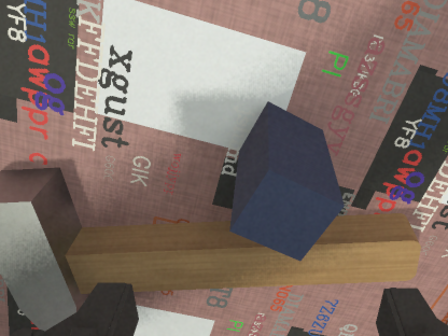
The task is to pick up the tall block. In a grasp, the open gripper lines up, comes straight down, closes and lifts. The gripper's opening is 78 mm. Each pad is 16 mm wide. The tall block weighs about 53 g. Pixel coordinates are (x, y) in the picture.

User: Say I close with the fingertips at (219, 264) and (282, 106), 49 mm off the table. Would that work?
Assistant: Yes.
